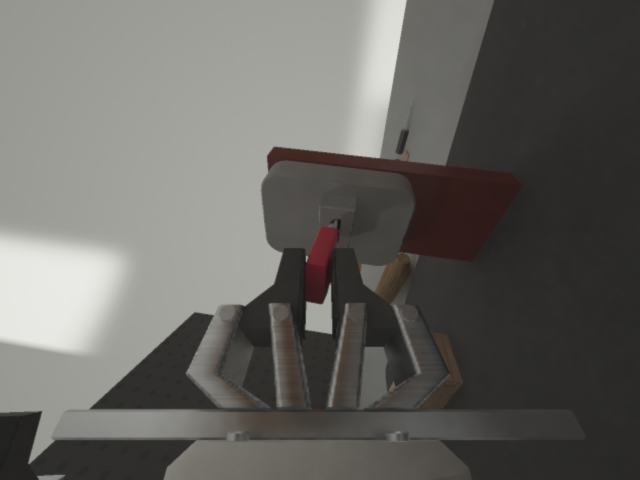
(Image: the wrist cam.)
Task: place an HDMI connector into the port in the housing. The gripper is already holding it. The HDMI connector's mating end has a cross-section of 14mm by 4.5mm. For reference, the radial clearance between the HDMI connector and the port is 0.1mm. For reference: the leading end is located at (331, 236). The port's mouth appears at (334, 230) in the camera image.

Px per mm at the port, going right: 2.0
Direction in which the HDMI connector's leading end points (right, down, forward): [0.21, -0.51, 0.84]
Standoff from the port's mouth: 4.4 mm
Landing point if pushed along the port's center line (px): (332, 230)
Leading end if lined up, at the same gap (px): (333, 236)

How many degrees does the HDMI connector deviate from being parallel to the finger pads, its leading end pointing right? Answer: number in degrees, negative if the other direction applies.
+12

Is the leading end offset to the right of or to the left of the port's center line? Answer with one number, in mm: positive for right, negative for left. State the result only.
-1.0

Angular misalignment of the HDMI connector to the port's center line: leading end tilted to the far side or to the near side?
Far side

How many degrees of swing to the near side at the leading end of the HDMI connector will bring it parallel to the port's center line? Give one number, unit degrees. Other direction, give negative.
+9

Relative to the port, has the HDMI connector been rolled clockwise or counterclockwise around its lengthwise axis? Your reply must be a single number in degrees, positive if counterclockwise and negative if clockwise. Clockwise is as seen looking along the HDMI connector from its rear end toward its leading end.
+3

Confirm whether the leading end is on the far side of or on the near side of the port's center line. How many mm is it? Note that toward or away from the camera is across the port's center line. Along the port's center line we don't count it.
Far side, 0.1 mm
